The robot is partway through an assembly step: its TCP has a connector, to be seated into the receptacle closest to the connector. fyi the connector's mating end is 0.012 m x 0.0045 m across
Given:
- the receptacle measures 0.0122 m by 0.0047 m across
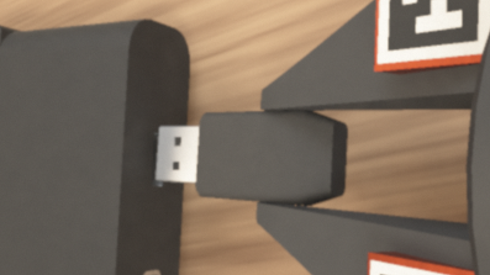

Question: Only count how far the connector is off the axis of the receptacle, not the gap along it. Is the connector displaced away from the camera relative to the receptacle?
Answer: No
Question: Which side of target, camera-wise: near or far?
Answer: Near.
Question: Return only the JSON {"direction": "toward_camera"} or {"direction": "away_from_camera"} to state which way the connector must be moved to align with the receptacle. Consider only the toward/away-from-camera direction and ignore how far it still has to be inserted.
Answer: {"direction": "away_from_camera"}
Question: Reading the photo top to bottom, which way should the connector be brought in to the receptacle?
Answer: Toward the bottom
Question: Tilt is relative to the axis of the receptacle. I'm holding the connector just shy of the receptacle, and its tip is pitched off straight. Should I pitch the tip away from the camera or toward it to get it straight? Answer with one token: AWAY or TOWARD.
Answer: TOWARD
